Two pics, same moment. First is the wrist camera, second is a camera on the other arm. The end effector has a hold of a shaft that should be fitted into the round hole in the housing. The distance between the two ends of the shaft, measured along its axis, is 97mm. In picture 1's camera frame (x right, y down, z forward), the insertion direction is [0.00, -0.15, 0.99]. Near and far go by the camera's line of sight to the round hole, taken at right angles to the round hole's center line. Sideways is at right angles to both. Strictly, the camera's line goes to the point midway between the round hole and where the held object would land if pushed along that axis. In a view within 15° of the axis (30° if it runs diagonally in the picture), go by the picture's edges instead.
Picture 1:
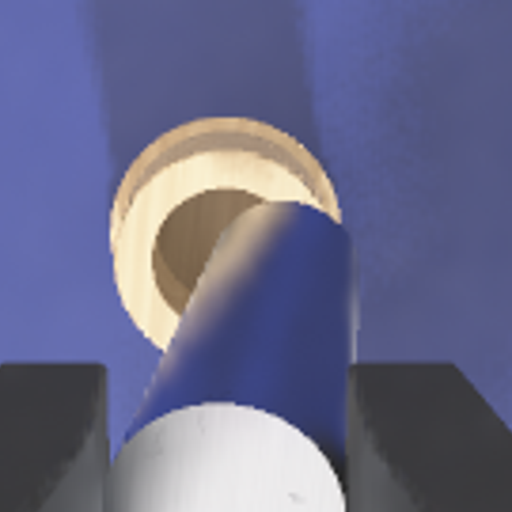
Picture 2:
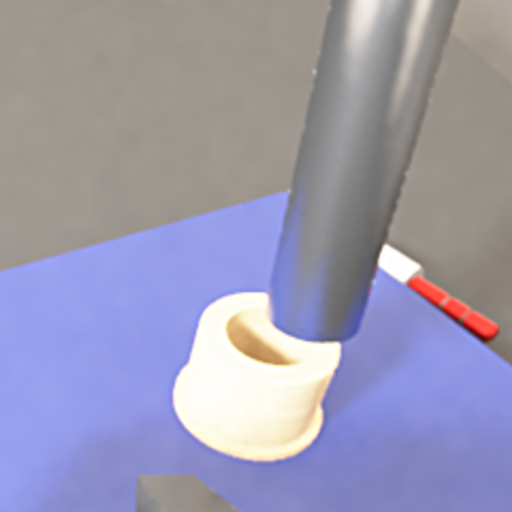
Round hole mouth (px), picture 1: (225, 260)
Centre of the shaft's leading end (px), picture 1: (284, 274)
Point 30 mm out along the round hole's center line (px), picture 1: (225, 307)
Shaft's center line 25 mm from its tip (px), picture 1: (274, 317)
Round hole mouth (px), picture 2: (269, 336)
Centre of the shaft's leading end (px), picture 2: (311, 316)
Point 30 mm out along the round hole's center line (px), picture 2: (304, 235)
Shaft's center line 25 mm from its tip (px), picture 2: (336, 221)
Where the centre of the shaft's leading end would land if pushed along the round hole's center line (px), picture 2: (297, 355)
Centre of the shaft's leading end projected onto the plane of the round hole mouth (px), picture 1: (282, 257)

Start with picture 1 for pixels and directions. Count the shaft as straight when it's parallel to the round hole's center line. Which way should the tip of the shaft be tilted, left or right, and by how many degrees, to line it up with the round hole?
Left, 5 degrees

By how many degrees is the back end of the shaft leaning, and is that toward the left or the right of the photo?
5°, toward the left.

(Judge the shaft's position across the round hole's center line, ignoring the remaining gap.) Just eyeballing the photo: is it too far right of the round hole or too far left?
It's too far right.

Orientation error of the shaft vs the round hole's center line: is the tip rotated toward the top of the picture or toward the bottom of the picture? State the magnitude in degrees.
1° up

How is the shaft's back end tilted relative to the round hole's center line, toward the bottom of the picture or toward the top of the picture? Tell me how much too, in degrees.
1° down

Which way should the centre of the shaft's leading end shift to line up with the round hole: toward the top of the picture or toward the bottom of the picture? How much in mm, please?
0.6 mm down

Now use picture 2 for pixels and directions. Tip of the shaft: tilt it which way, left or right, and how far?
5° to the left
